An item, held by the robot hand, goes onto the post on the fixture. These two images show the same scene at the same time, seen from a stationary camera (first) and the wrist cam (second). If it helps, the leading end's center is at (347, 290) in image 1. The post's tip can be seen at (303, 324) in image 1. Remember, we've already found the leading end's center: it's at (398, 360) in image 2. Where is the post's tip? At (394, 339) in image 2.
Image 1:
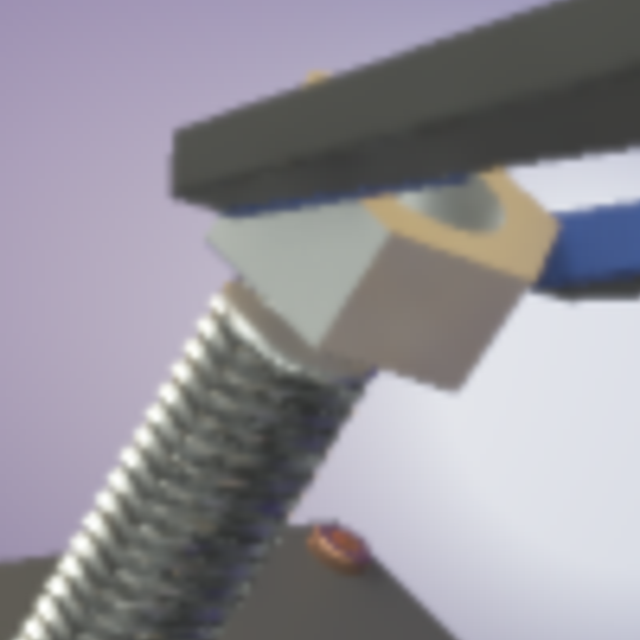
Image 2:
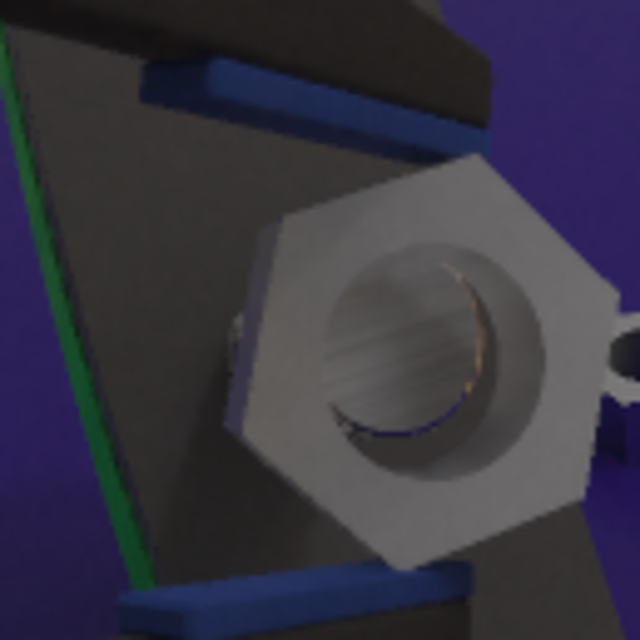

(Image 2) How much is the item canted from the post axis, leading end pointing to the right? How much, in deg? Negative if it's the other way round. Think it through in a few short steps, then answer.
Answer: Leading end at (398, 360)
10 mm back along its center line: (424, 361)
If it were straight, that would be at (426, 356)
The difference has a component of 2.3 px to the left
At about 13.17 px/mm, that's 2.3 / 13.17 = 0.2 mm
Its tail end leans asin(0.2 / 10) = 1° that way, so its leading end points to the right
=> 1
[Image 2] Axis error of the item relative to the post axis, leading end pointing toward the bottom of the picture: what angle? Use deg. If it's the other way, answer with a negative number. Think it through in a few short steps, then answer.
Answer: Leading end at (398, 360)
10 mm back along its center line: (424, 361)
If it were straight, that would be at (426, 356)
The difference has a component of 4.9 px toward the bottom of the picture
At about 14.12 px/mm, that's 4.9 / 14.12 = 0.3 mm
Its tail end leans asin(0.3 / 10) = 2° that way, so its leading end points toward the top of the picture
=> -2
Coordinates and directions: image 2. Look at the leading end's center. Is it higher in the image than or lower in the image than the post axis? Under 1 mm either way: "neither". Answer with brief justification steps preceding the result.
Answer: Leading end at (398, 360), post at (394, 339)
Gap along the axis ≈ 4.9 mm
Pushed straight on, it lands at (385, 362)
Its miss has a component of 22.5 px toward the bottom of the picture
Scale that way ≈ 12.75 px/mm
Offset = 22.5 / 12.75 = 1.8 mm
=> lower
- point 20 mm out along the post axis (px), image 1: (406, 149)
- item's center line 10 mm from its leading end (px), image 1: (402, 205)
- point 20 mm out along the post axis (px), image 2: (453, 329)
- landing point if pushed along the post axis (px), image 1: (322, 332)
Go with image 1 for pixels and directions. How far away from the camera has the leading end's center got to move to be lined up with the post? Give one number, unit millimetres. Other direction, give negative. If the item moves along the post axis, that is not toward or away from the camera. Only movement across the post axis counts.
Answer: -0.6
